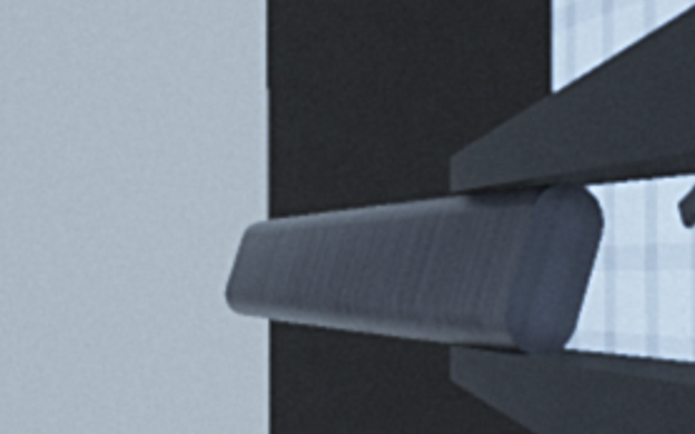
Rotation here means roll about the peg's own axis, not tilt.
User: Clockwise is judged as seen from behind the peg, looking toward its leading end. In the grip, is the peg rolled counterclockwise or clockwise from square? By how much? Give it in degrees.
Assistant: clockwise, 18 degrees

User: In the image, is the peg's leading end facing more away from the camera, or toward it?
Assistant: away
